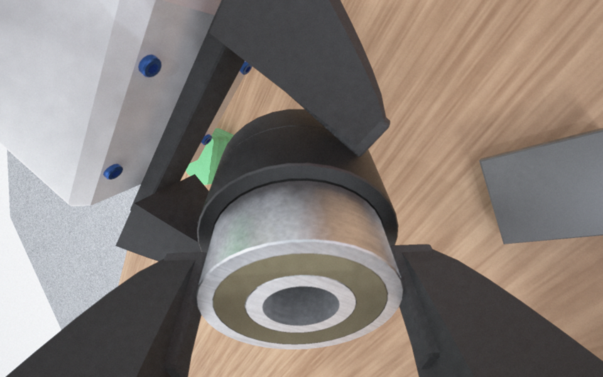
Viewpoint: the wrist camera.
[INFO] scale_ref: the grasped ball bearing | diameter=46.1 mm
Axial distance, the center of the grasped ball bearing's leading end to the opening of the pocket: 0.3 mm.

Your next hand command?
It's lined up and straight, so slide it straight in.
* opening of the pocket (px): (298, 246)
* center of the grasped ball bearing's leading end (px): (298, 247)
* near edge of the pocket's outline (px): (296, 178)
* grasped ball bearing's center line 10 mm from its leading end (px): (300, 279)
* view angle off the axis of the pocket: 50.5°
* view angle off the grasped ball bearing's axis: 50.9°
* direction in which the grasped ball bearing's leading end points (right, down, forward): [-0.04, -0.63, 0.78]
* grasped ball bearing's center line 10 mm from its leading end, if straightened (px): (299, 279)
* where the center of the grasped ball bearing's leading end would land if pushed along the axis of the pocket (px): (298, 246)
